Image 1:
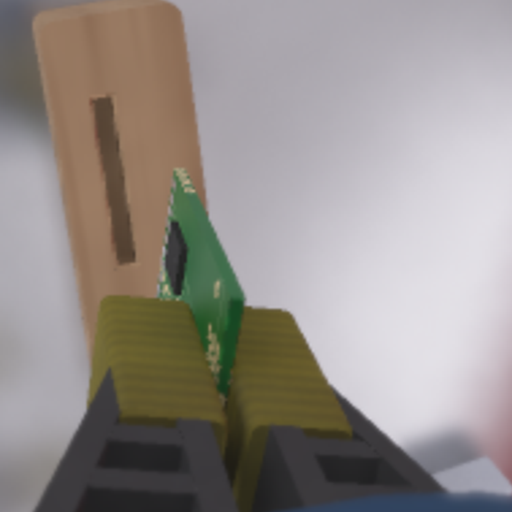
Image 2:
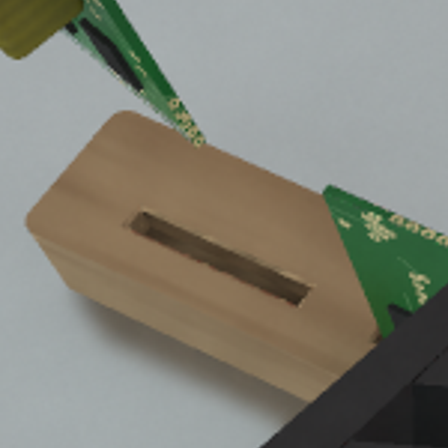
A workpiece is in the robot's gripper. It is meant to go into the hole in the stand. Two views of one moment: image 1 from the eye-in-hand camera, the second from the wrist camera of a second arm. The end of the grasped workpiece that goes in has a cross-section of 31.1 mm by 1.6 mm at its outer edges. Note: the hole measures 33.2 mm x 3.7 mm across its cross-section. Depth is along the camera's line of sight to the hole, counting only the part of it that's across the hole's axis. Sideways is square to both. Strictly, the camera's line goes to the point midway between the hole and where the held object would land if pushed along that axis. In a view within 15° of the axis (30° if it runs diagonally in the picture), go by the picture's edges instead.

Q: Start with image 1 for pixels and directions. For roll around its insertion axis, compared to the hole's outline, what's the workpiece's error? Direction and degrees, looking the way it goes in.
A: Clockwise 15°
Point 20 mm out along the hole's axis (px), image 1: (132, 214)
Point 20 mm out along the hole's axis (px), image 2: (181, 188)
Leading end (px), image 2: (130, 83)
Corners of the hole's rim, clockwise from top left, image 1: (92, 99), (112, 96), (137, 263), (118, 266)
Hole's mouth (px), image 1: (115, 183)
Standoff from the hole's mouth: 47 mm
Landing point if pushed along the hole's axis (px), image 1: (118, 184)
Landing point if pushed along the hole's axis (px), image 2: (220, 253)
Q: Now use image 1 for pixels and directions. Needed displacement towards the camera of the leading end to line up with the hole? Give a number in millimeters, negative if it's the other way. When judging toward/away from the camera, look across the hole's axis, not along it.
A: 0
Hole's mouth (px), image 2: (217, 255)
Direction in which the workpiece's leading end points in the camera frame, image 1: [0.01, -0.41, 0.91]
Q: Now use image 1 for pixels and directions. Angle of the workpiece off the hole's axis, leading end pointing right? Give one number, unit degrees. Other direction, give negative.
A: 4
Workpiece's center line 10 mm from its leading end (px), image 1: (172, 295)
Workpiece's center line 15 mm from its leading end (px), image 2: (89, 24)
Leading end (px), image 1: (165, 269)
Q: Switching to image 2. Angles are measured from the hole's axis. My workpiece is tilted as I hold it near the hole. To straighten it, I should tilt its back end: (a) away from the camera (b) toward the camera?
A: a
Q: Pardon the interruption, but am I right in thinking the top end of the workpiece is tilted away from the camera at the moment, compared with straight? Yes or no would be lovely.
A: No
